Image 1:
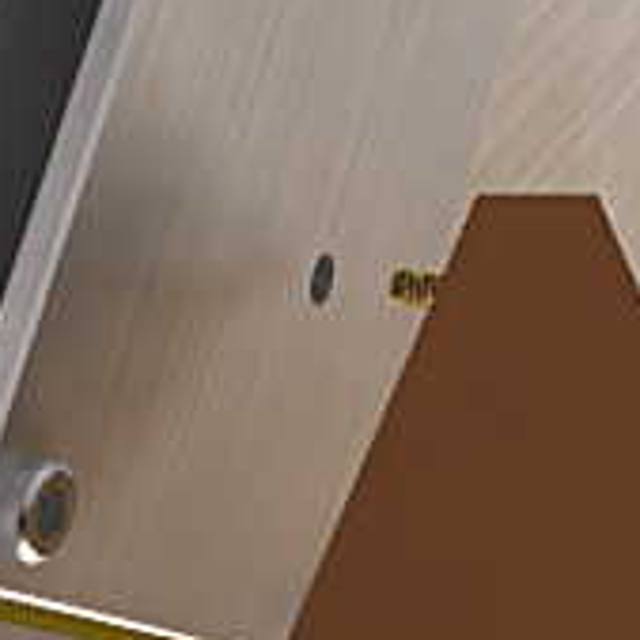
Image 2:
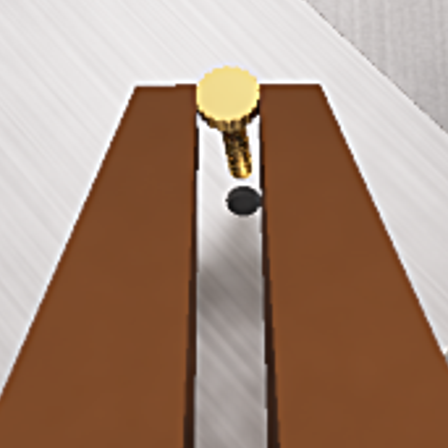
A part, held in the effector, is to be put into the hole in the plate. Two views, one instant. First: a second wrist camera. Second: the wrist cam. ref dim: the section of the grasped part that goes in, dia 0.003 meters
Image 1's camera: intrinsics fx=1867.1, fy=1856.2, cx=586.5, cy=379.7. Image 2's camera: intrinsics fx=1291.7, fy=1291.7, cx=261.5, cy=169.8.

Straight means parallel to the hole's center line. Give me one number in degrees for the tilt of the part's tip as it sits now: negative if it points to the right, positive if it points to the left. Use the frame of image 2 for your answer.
-5°
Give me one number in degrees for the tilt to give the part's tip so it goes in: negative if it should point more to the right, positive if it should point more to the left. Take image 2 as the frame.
+5°
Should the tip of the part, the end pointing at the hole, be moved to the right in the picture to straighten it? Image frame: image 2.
No
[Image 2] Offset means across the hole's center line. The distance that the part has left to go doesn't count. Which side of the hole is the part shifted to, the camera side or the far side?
The far side, 0.8 mm.
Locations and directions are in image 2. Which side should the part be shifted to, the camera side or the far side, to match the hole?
The camera side, 0.8 mm.
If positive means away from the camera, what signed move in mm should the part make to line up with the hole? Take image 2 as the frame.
-0.8 mm
